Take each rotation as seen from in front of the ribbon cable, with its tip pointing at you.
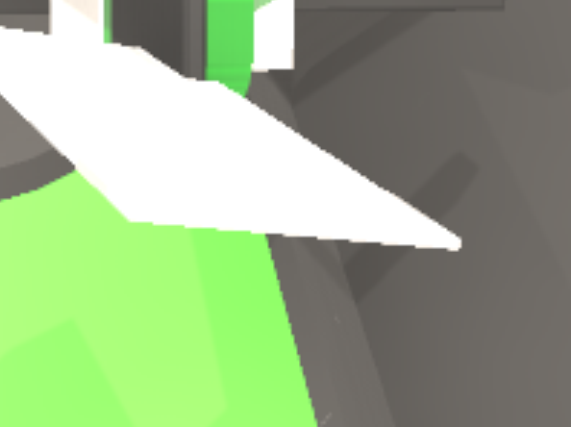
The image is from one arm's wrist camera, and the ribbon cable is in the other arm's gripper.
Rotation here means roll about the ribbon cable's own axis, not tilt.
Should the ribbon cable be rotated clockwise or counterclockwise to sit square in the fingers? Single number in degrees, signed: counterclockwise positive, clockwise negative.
+10
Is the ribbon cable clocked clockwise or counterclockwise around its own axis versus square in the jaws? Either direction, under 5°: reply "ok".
clockwise
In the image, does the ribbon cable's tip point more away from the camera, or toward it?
toward
